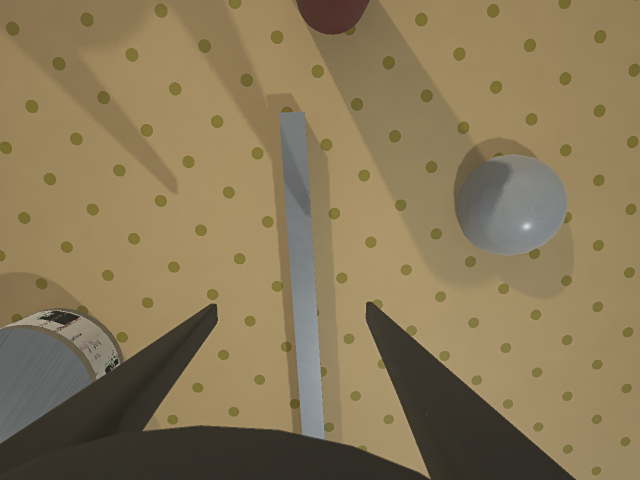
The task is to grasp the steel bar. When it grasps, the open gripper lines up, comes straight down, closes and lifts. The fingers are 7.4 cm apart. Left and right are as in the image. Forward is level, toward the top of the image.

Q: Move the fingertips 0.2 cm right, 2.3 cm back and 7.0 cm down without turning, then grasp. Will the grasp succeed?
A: Yes.

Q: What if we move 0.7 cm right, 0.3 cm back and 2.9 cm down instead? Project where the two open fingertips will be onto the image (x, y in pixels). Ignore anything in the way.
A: [243, 300] and [369, 298]

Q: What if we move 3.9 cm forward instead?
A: [213, 235] and [367, 234]

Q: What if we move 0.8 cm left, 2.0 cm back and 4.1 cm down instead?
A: [224, 319] and [342, 317]

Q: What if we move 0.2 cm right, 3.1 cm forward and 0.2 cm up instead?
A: [218, 251] and [372, 250]

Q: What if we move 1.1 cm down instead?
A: [223, 304] and [362, 303]

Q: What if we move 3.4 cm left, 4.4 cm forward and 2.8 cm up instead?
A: [104, 232] and [294, 231]

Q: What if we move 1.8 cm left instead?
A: [181, 312] and [331, 311]

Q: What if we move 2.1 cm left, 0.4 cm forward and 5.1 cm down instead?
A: [206, 278] and [321, 277]
